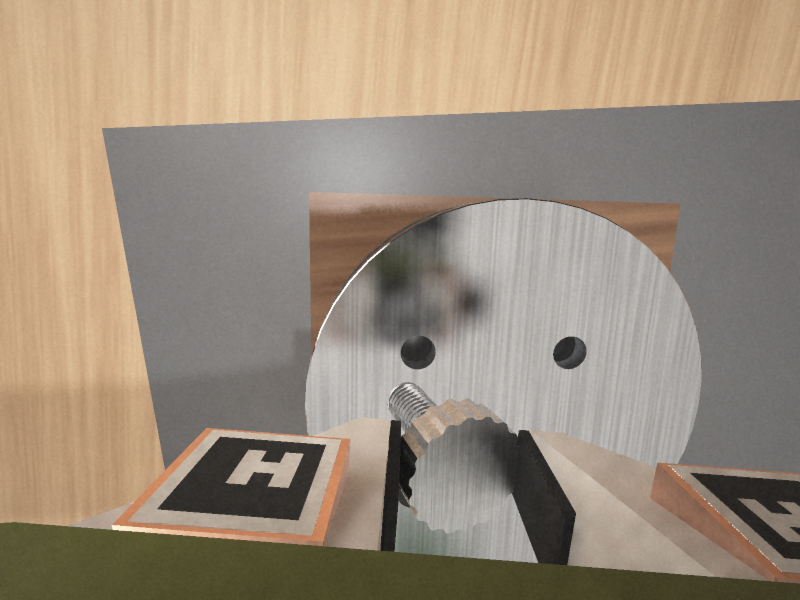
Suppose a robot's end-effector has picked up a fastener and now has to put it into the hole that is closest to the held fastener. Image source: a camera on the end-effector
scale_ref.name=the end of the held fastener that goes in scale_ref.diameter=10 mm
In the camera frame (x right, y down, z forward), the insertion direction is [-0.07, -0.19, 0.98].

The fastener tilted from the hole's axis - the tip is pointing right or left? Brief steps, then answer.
Tip at (404, 398)
30 mm back along its center line: (459, 465)
If it were straight, that would be at (417, 466)
The difference has a component of 40.4 px right
At about 5.23 px/mm, that's 40.4 / 5.23 = 7.7 mm
Its rear end leans asin(7.7 / 30) = 15° that way, so its tip points left
Final answer: left

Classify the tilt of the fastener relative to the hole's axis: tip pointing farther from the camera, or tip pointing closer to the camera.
closer

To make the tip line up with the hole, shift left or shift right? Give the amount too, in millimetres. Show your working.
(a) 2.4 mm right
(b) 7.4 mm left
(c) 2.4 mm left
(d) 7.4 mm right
Tip at (404, 398), hole at (418, 352)
Gap along the axis ≈ 28.9 mm
Pushed straight in, it lands at (397, 361)
Its miss has a component of 22.7 px left
Scale that way ≈ 3.06 px/mm
Offset = 22.7 / 3.06 = 7.4 mm
Final answer: d

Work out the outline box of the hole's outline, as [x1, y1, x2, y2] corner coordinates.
[400, 335, 435, 369]

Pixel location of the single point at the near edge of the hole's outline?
(413, 336)

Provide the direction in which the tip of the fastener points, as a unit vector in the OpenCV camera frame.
[-0.35, -0.21, 0.91]
